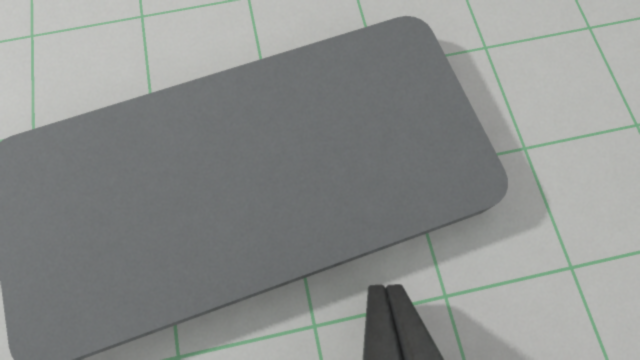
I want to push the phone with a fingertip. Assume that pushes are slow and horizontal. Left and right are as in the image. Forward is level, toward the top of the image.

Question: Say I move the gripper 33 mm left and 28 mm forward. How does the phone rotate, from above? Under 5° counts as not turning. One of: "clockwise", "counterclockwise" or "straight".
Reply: straight

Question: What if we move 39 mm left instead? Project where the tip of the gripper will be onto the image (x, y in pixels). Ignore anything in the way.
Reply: (237, 301)

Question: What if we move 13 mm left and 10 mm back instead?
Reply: (334, 340)

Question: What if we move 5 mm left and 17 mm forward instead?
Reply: (364, 237)

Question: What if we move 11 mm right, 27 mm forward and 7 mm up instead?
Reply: (421, 198)
